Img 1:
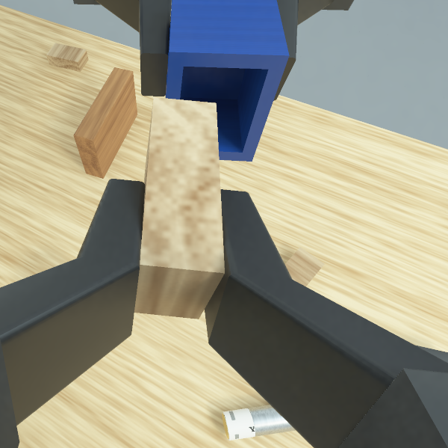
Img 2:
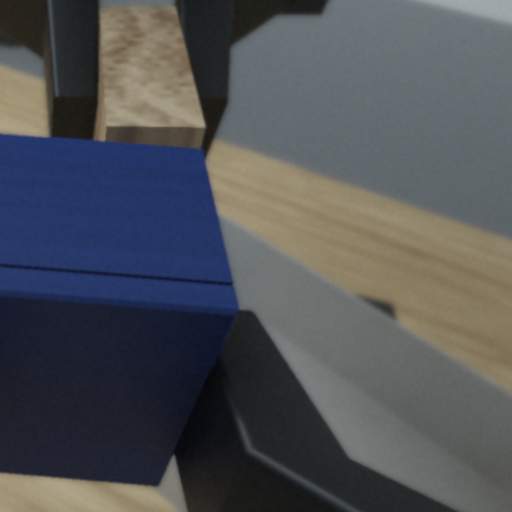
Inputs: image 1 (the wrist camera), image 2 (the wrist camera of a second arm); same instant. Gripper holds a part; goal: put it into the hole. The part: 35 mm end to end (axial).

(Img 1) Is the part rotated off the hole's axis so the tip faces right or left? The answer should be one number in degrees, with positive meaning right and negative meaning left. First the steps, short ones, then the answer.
Tip at (177, 136)
30 mm back along its center line: (173, 268)
If it were straight, that would be at (173, 268)
The difference has a component of 0.0 px left
At about 6.26 px/mm, that's 0.0 / 6.26 = 0.0 mm
Its rear end leans asin(0.0 / 30) = 0° that way
Final answer: 0
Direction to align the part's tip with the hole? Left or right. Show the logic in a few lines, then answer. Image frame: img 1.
Tip at (177, 136), hole at (216, 113)
Gap along the axis ≈ 9.6 mm
Pushed straight in, it lands at (178, 104)
Its miss has a component of 37.6 px left
Scale that way ≈ 4.68 px/mm
Offset = 37.6 / 4.68 = 8.0 mm
Final answer: right
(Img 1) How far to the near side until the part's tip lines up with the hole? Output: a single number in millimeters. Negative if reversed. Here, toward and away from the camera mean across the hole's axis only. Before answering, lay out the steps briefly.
Img 1: tip at (177, 136), hole at (216, 113)
Img 2: tip at (144, 190), hole at (77, 246)
Let g be the gap along the axis, d the offset away from img 1's camera, and s the offset to the right in img 1
s ≈ -8.0 mm
In img 1 it looks 3.5 mm out along the axis: 0.66 g + 0.75 d + 0.05 s = 3.5
In img 2 it looks 6.9 mm out along the axis: 0.64 g - 0.74 d + 0.2 s = 6.9
Solving: g = 9.6 mm, d = -3.2 mm
Final answer: -3.2
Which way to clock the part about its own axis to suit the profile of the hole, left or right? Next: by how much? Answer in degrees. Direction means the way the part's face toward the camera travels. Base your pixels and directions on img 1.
4° left
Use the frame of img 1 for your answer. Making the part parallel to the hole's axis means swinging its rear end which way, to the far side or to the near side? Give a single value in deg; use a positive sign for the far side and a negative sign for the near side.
0
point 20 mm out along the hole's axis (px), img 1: (219, 185)
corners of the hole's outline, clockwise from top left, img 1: (183, 66), (268, 69), (242, 152), (174, 149)
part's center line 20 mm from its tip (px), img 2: (135, 110)
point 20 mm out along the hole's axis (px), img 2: (77, 154)
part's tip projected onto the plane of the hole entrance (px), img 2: (150, 238)
